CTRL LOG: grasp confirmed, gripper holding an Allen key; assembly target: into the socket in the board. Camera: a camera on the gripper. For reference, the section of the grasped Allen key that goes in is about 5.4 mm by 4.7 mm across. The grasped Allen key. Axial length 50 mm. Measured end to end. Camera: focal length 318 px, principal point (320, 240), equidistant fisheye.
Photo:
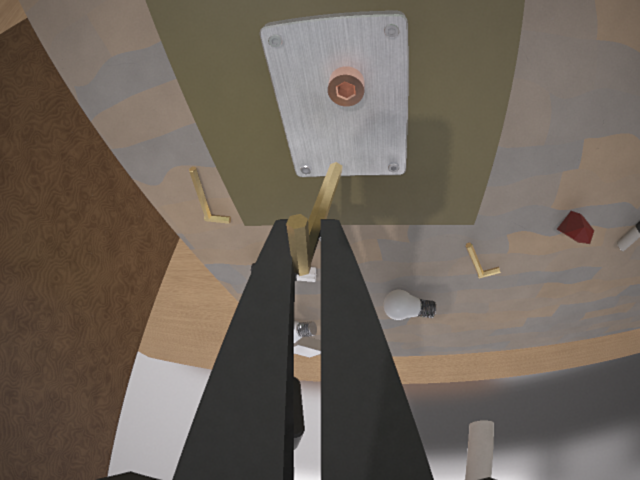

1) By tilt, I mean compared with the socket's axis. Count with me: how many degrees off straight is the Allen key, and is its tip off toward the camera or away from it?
4.7 degrees, away from the camera.
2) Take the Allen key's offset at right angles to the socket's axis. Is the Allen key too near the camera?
No
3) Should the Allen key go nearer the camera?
Yes
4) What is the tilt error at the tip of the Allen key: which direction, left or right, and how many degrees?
Right, 7.9°
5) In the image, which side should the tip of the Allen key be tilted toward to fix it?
Left
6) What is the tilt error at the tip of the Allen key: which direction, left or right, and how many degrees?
Right, 7.9°
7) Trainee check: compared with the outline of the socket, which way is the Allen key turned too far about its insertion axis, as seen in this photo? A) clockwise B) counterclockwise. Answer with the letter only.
A
